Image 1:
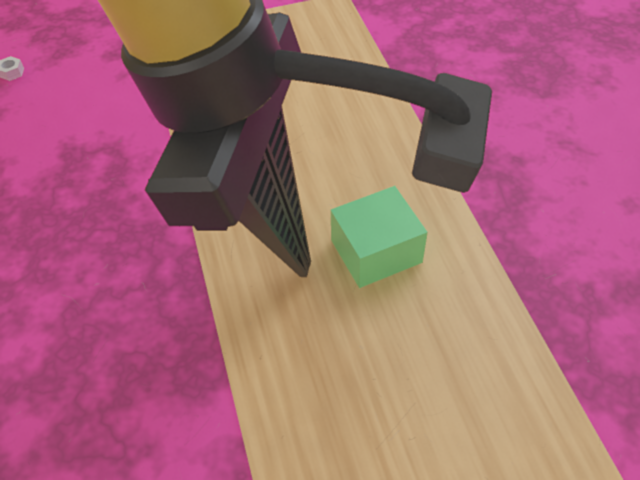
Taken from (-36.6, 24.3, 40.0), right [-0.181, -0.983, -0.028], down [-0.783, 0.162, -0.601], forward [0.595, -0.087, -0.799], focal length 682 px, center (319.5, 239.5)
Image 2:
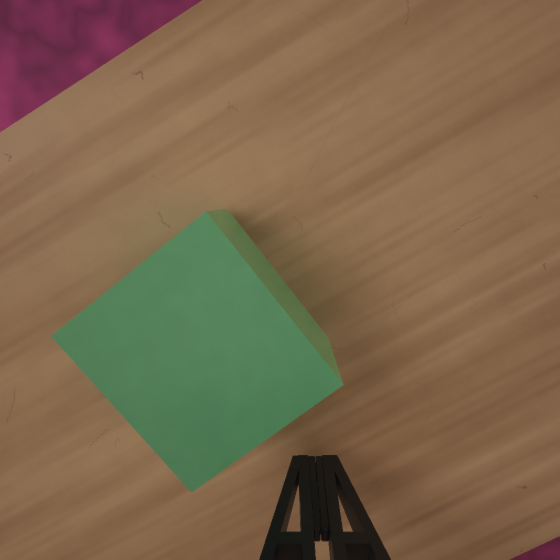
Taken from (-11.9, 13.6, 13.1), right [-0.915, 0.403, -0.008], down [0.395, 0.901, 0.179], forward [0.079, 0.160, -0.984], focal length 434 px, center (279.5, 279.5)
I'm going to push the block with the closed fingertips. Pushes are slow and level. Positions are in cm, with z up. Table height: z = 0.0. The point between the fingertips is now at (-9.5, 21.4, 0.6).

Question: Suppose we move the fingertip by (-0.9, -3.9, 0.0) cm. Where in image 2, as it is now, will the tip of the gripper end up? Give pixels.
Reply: (290, 343)

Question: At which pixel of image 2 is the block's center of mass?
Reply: (211, 336)

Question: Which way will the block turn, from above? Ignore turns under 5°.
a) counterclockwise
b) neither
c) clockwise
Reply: a
